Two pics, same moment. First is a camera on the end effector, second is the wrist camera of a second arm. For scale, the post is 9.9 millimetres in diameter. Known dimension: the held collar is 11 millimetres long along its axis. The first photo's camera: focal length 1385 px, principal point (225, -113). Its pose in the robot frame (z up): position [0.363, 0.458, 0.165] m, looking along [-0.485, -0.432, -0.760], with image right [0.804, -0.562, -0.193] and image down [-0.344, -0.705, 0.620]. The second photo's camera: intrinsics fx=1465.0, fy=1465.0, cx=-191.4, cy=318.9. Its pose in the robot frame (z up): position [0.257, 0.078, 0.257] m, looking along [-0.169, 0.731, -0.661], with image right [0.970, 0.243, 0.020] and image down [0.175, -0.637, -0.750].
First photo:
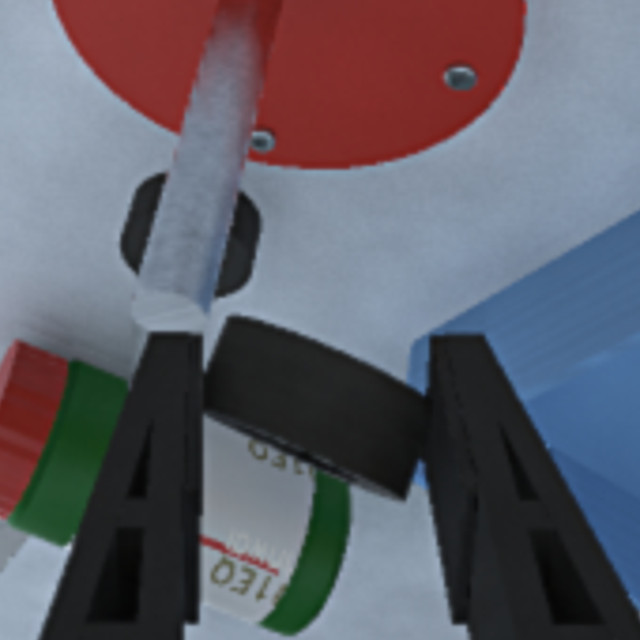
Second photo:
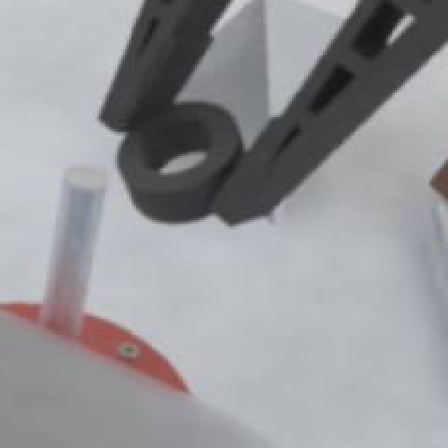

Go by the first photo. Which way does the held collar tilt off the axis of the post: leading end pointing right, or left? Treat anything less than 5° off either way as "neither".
right

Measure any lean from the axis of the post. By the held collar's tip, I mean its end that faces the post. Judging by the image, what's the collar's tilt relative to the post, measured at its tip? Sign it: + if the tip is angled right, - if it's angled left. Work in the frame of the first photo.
10°

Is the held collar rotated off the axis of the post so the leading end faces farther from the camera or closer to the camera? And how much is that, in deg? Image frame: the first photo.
closer, 26°

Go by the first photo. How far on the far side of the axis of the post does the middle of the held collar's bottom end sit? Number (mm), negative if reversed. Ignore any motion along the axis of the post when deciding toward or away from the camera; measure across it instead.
-10

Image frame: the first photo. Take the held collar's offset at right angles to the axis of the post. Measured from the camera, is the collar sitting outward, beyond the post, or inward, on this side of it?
Inward
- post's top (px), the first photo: (168, 315)
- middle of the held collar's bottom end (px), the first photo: (330, 361)
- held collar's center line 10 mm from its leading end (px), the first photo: (297, 448)
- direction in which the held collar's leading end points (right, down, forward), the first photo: [0.39, -0.84, 0.38]
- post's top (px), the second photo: (86, 176)
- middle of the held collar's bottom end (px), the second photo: (189, 179)
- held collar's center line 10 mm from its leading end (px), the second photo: (177, 147)
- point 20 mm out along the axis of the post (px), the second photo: (100, 99)
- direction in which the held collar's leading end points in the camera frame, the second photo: [0.44, 0.61, 0.66]
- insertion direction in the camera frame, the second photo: [-0.02, 0.75, 0.66]
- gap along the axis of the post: 7 mm
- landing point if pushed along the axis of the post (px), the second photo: (183, 207)
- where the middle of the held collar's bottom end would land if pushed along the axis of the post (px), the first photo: (338, 307)

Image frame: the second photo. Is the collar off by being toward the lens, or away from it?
Toward the lens, 5 mm.

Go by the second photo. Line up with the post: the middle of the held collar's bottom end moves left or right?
left

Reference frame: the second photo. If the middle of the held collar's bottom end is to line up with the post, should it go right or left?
left
